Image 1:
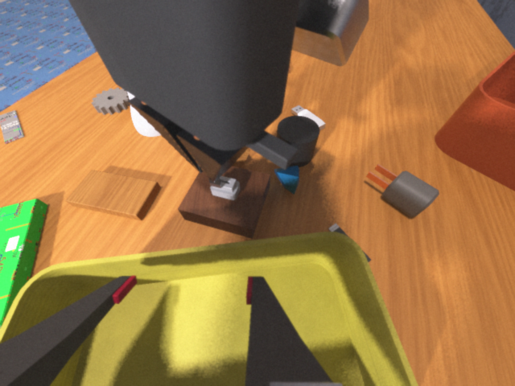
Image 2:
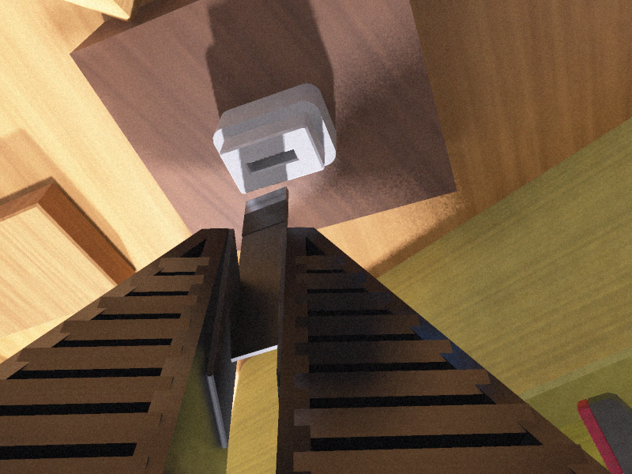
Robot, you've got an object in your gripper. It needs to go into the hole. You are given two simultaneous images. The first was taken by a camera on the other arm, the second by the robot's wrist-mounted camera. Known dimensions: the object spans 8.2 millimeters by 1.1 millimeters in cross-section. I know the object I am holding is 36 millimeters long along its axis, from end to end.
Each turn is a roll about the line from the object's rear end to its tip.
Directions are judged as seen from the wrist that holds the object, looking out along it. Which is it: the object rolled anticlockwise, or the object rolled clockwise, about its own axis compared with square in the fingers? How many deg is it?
24 degrees anticlockwise
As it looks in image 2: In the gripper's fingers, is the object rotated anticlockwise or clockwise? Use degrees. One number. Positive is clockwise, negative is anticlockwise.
-24
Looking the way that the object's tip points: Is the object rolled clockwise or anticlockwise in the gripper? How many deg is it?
24 degrees anticlockwise
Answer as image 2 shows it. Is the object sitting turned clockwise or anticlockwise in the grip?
anticlockwise
